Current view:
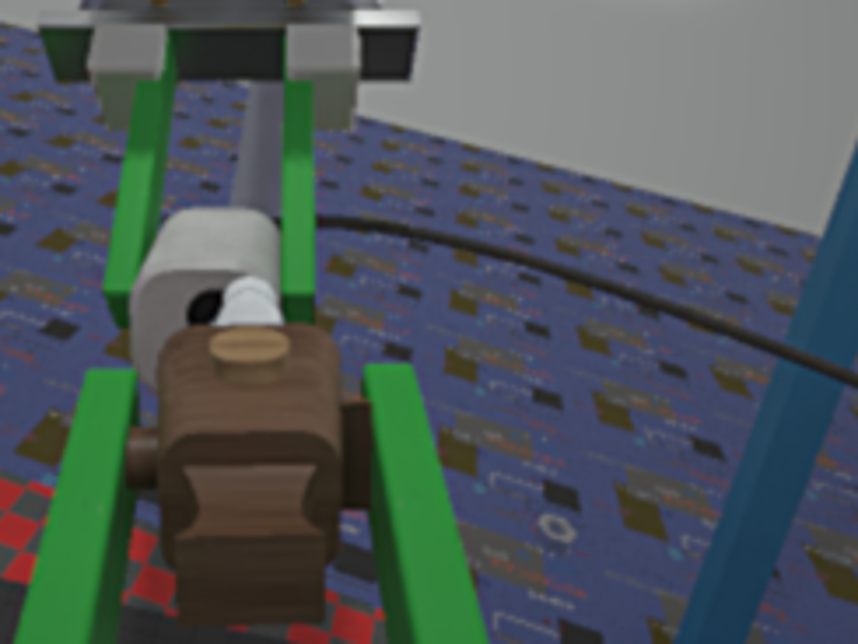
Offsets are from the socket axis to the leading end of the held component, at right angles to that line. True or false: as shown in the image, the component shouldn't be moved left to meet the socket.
False

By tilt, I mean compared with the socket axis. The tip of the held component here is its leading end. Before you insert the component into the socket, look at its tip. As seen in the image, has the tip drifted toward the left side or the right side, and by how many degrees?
The left side, 3.2 degrees

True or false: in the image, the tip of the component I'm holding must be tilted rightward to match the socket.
True

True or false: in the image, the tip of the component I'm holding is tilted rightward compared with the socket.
False

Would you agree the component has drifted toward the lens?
Yes

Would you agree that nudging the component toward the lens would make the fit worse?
Yes
